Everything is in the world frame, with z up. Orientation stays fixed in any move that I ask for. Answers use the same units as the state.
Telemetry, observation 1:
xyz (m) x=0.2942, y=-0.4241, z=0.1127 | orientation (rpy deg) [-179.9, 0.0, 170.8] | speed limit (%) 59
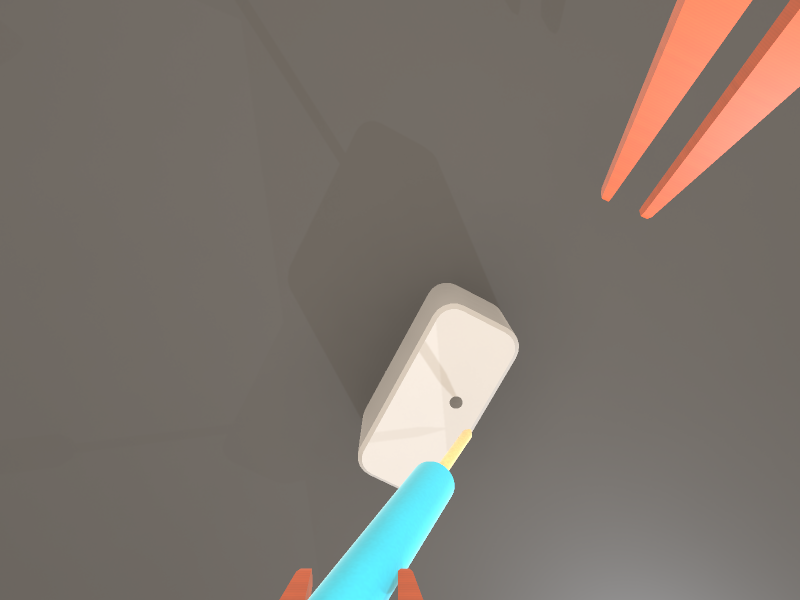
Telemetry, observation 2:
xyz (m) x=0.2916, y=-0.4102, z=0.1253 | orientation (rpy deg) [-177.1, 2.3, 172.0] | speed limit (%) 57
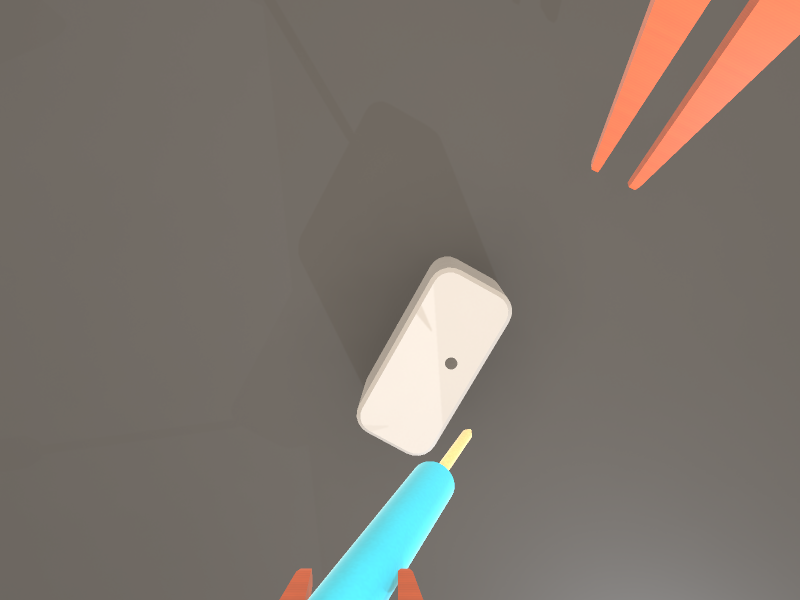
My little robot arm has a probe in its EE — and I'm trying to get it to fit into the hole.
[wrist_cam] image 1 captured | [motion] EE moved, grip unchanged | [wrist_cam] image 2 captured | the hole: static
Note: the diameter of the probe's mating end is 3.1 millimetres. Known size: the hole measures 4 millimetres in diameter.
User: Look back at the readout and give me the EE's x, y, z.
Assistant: x=0.2916, y=-0.4102, z=0.1253
